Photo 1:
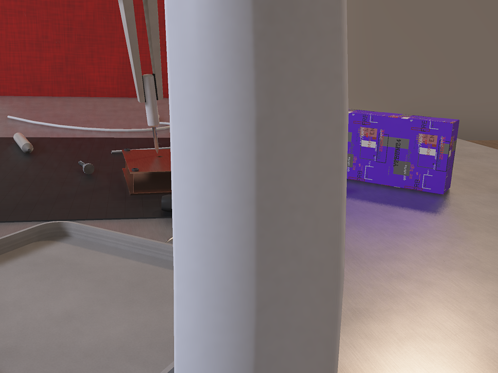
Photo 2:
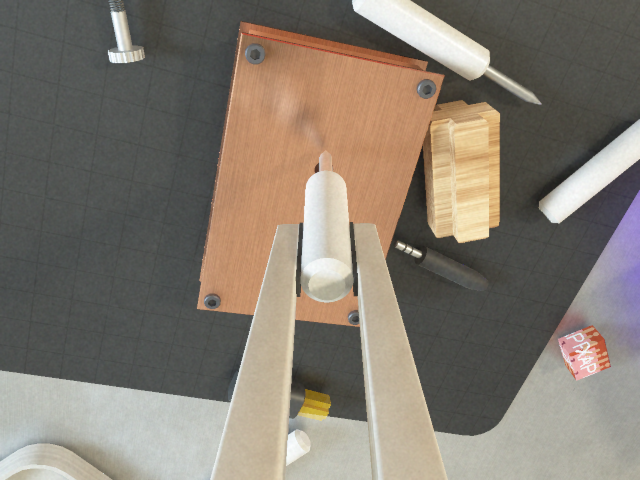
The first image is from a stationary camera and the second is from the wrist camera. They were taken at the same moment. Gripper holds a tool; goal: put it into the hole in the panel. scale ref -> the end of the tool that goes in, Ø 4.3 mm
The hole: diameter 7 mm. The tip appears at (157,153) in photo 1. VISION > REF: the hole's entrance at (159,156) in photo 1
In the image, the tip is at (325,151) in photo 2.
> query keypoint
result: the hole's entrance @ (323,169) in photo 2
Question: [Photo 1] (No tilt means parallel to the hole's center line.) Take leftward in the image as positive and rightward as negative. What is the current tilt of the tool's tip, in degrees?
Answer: -7°
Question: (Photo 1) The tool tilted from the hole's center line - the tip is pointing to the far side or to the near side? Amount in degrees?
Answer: far side, 3°
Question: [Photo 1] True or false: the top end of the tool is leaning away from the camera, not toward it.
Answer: False
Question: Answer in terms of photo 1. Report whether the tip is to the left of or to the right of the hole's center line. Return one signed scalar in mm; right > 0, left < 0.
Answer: -2.4
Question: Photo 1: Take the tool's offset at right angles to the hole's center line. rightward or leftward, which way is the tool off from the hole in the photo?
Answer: leftward
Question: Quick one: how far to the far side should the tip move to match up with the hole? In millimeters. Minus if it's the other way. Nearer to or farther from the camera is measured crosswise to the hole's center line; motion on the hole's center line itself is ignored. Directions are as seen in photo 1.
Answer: -7.6
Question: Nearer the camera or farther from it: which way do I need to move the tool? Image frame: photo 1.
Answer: Nearer the camera.
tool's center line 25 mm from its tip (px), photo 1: (154,131)
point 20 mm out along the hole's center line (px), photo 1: (159,138)
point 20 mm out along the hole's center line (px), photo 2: (331,192)
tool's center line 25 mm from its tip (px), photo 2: (325,179)
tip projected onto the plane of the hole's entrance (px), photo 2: (324,149)
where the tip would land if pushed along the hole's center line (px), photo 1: (157,155)
